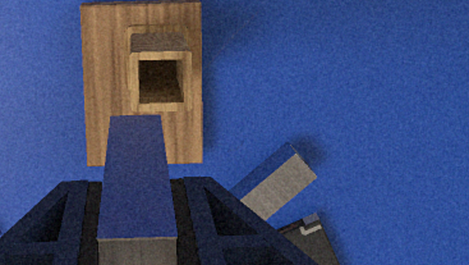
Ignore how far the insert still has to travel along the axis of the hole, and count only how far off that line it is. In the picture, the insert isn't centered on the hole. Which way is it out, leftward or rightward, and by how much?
Leftward, 6.9 mm
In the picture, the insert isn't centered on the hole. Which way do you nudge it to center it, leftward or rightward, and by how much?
Rightward, 6.9 mm
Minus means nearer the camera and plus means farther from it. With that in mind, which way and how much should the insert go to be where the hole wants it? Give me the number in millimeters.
-4.1 mm
